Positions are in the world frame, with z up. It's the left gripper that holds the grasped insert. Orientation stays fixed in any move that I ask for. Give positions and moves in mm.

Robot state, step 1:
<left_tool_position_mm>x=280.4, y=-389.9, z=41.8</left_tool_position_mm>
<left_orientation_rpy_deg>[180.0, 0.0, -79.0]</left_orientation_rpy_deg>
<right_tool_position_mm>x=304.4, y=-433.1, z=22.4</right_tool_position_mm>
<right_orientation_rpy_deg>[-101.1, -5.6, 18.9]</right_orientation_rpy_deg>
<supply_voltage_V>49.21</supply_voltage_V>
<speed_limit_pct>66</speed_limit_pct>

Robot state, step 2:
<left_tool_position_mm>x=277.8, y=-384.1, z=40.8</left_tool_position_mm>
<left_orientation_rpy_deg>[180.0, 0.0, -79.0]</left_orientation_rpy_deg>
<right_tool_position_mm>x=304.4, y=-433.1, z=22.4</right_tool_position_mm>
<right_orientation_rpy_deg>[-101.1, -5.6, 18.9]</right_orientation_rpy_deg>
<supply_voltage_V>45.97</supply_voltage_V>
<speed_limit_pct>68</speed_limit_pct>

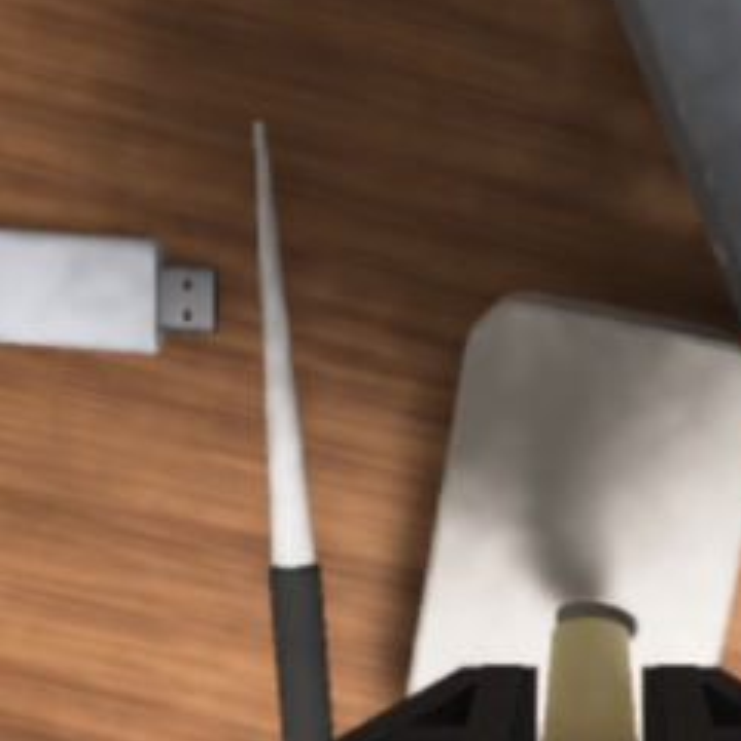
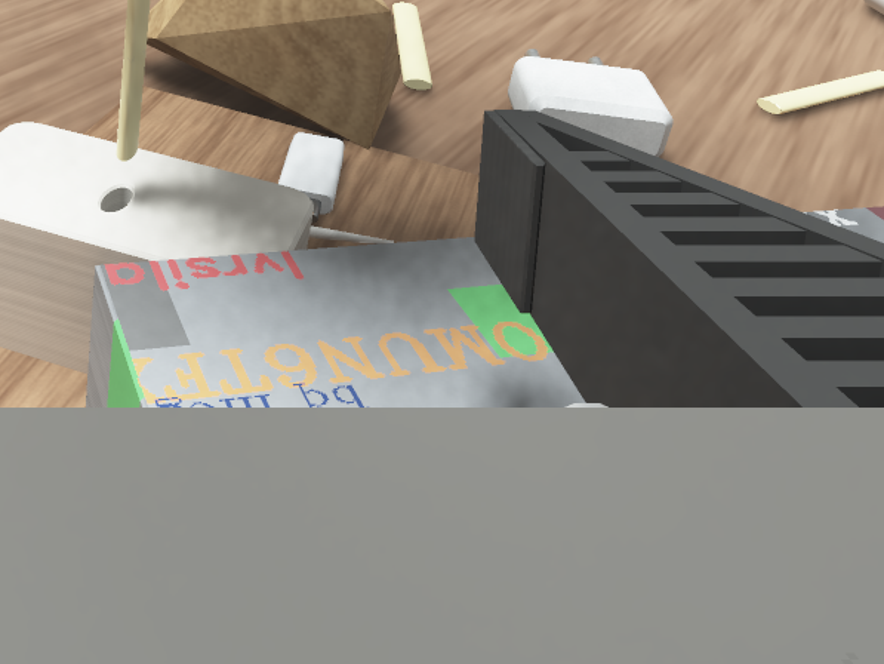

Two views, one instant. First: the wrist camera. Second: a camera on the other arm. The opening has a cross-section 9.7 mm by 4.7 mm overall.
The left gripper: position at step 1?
x=280.4, y=-389.9, z=41.8
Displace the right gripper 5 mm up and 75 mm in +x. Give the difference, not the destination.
x=75.0, y=0.0, z=5.0
